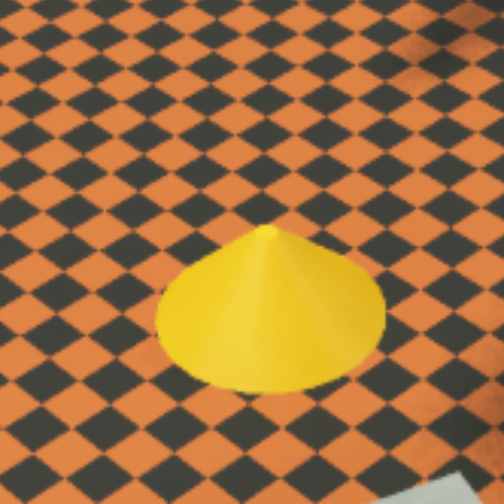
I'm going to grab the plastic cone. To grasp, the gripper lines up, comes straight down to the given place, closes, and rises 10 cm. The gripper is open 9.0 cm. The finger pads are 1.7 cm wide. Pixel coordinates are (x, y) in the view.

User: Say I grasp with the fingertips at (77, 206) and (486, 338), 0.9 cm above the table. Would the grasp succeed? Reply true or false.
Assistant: false
